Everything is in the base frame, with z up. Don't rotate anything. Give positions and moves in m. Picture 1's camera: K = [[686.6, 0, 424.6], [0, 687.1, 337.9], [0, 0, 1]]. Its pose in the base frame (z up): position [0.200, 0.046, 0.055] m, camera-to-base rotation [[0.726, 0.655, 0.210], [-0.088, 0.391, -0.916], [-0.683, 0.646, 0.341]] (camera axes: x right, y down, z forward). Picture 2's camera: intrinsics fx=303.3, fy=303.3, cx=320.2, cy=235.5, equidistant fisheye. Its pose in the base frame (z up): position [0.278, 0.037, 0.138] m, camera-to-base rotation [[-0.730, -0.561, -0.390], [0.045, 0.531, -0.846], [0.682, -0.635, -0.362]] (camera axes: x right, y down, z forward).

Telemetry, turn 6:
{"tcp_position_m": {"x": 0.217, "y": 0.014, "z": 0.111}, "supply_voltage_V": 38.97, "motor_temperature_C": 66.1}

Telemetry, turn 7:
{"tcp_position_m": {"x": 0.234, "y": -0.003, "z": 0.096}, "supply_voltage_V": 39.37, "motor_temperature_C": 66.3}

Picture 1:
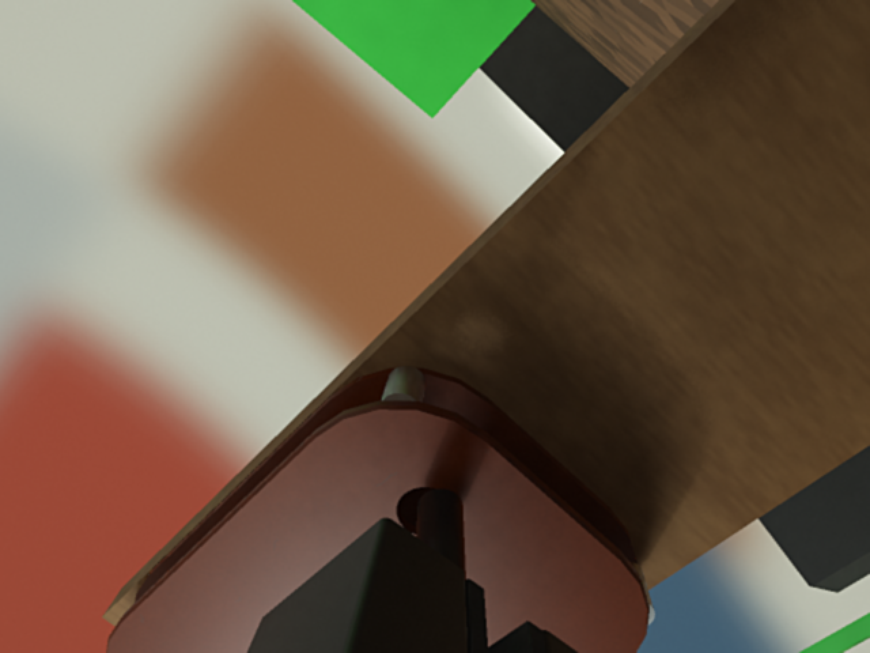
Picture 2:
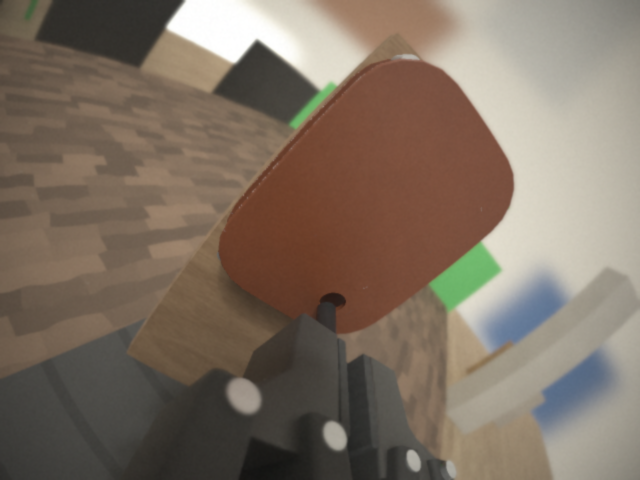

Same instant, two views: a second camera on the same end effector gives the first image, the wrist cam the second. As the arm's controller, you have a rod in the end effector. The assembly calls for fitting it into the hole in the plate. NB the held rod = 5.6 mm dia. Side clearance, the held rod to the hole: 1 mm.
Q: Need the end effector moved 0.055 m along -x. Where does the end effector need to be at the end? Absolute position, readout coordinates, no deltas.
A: {"x": 0.179, "y": -0.003, "z": 0.096}
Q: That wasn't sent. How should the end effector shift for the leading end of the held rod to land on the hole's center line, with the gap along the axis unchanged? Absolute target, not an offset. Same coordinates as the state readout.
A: {"x": 0.234, "y": -0.003, "z": 0.099}
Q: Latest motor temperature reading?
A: 66.3 C
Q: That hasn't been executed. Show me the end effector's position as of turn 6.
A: {"x": 0.217, "y": 0.014, "z": 0.111}
